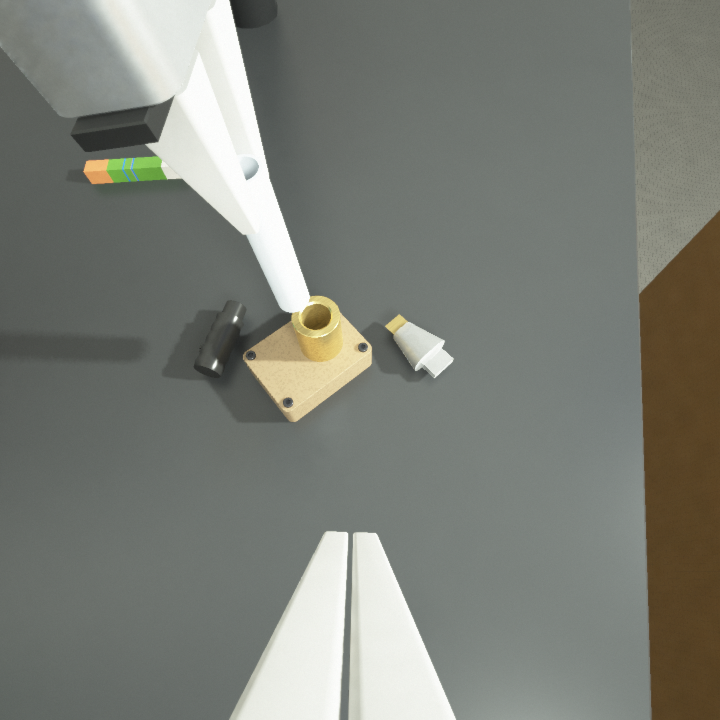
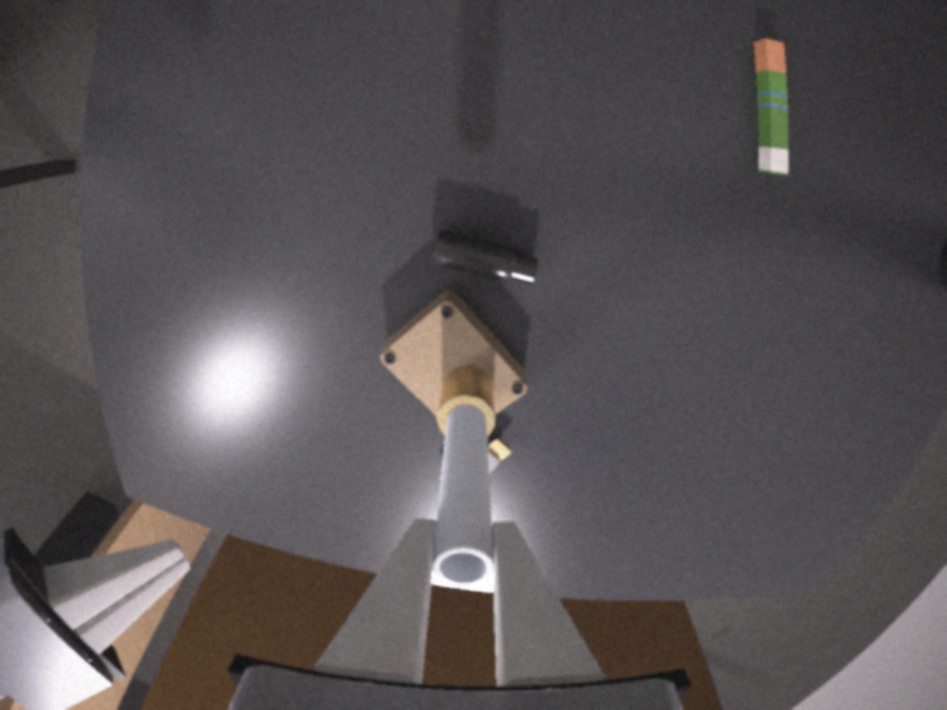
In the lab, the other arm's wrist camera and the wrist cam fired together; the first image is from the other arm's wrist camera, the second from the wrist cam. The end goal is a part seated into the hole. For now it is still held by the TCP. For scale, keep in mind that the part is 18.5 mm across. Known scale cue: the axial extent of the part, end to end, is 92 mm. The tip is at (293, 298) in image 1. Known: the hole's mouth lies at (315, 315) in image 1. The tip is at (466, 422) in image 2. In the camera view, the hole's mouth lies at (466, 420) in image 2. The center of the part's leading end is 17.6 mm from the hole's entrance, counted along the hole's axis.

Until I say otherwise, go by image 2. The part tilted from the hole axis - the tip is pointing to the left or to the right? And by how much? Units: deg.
0.4° left
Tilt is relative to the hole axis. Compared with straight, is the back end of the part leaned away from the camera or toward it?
Toward the camera
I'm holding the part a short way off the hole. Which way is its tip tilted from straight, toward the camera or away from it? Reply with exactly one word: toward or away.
away
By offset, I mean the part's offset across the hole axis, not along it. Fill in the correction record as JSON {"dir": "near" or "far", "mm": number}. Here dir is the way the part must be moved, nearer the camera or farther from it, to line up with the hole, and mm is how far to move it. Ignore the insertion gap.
{"dir": "far", "mm": 10.8}
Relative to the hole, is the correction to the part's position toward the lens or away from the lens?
Away from the lens
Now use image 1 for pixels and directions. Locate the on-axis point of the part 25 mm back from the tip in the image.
(282, 272)
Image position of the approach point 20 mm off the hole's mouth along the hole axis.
(311, 297)
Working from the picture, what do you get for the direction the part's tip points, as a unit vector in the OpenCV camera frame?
[0.09, 0.44, 0.89]
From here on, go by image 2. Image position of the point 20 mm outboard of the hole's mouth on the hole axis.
(465, 443)
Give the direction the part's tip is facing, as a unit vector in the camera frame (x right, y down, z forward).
[0.00, -0.35, 0.94]
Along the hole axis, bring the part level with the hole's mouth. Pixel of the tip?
(467, 402)
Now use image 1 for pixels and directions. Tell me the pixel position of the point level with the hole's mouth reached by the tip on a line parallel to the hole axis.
(298, 314)
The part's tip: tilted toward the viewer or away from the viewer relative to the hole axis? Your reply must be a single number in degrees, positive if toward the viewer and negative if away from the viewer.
1.7
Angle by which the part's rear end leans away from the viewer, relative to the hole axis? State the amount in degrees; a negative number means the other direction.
1.7
